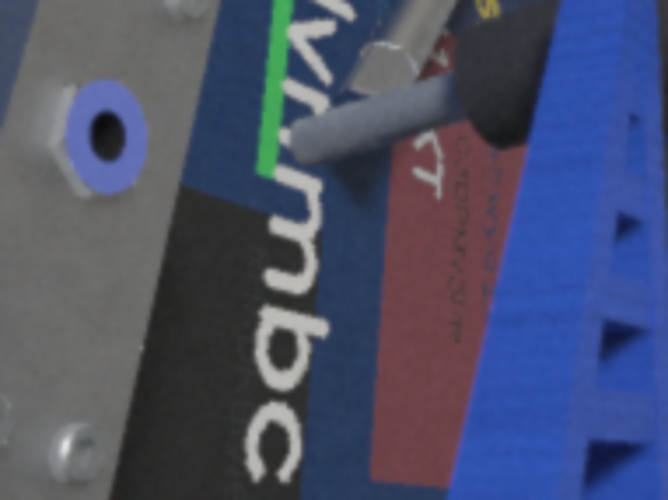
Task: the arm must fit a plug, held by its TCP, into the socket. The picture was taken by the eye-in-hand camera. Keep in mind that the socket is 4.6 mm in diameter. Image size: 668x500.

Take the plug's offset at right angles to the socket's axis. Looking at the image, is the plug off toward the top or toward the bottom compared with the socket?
It's off toward the bottom of the image.
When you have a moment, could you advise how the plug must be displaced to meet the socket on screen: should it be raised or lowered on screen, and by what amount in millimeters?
Raised, 2.8 mm
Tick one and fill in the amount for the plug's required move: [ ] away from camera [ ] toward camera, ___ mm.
Away from camera, 1.8 mm
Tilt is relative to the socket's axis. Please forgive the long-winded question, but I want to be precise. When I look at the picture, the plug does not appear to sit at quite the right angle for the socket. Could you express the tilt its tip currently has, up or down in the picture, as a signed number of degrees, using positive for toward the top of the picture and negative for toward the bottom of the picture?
-8.4°
